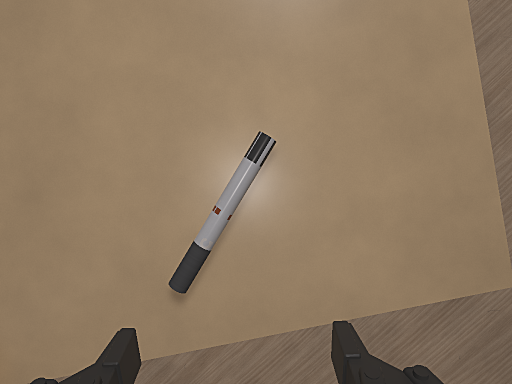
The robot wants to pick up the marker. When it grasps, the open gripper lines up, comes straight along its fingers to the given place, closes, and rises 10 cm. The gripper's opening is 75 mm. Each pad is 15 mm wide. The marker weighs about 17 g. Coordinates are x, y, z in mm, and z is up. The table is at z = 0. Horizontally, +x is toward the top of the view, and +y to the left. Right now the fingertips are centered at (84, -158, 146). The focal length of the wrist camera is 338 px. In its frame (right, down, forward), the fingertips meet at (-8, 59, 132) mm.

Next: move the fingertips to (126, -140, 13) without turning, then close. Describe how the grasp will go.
It slips out of the fingers as they lift.

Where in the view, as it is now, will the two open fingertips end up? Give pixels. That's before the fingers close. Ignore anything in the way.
(174, 206) and (270, 203)

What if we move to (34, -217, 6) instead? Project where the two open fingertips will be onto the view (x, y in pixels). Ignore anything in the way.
(271, 317) and (363, 314)
